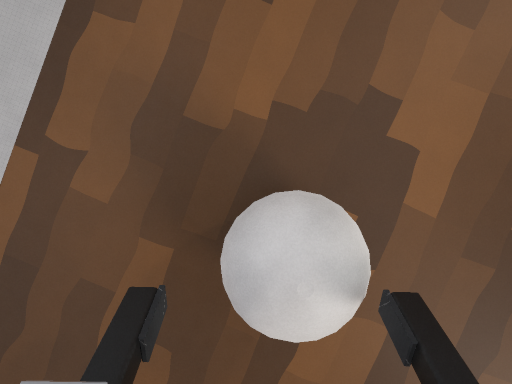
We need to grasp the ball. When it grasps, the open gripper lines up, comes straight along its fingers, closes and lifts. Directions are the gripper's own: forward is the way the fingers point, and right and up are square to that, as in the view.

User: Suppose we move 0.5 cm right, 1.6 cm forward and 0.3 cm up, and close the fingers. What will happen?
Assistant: It's held firmly, and lifts cleanly.

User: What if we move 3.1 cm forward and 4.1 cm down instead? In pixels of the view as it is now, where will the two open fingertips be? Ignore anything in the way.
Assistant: [187, 316] and [345, 319]

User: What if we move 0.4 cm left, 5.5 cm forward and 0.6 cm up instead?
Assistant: [182, 215] and [338, 218]
